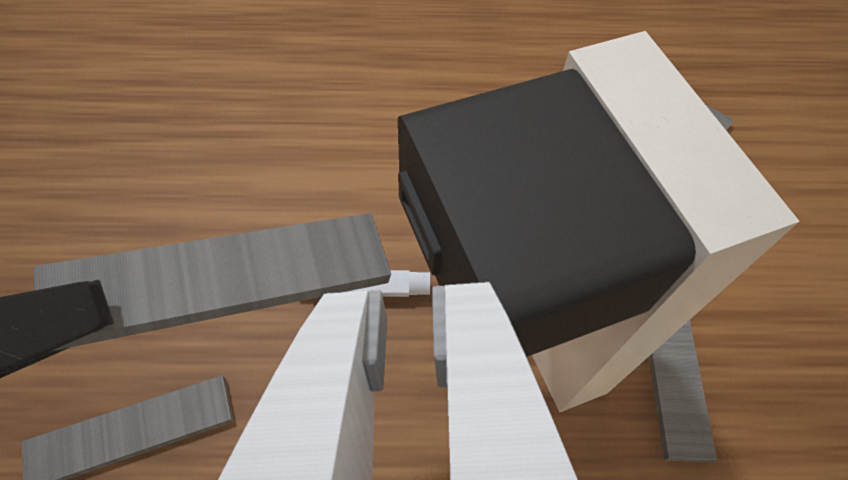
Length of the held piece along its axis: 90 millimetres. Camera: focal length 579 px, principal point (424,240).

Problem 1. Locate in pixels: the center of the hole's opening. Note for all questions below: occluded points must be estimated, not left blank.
(414,223)
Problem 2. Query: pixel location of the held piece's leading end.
(380,247)
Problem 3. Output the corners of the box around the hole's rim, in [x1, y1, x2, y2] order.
[401, 187, 428, 261]
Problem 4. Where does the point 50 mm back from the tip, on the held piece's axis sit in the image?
(205,278)
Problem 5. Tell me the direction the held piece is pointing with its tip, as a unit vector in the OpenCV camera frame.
[0.93, -0.17, 0.33]
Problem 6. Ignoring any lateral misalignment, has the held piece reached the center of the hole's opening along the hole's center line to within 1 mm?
No
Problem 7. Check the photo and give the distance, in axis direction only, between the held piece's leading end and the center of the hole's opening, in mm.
11.8 mm
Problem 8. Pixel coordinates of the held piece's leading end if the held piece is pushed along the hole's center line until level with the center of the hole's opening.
(416,235)
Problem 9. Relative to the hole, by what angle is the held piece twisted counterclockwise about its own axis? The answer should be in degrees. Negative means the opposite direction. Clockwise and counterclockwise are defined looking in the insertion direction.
-2
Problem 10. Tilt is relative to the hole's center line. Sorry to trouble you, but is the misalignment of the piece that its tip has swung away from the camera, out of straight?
Yes
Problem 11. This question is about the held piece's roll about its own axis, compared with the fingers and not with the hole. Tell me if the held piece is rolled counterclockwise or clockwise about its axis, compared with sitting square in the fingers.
Counterclockwise
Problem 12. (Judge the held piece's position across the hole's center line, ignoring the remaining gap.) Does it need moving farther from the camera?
No.
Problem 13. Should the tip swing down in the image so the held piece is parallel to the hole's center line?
No
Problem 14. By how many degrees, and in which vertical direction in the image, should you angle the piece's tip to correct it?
7° up
